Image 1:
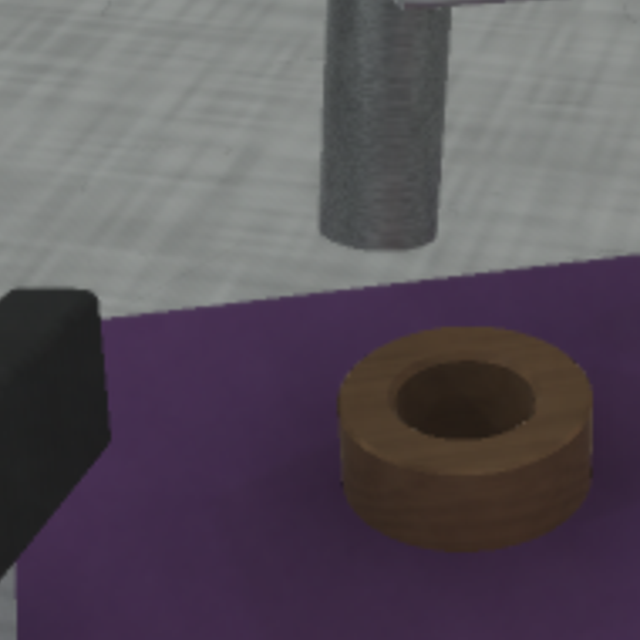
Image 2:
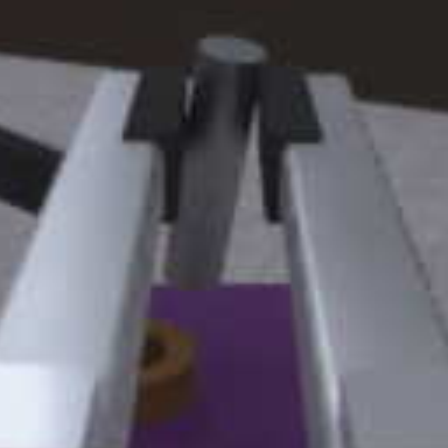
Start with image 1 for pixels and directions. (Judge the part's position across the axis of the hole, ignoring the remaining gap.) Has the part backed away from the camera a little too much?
Yes
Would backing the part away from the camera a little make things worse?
Yes
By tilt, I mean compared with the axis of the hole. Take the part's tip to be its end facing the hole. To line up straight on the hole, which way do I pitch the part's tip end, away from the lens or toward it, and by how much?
Away from the lens, 9.5°
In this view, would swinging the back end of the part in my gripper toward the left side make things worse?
No
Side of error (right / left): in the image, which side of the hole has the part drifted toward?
Left
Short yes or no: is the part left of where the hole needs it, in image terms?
Yes
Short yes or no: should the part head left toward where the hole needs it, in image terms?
No
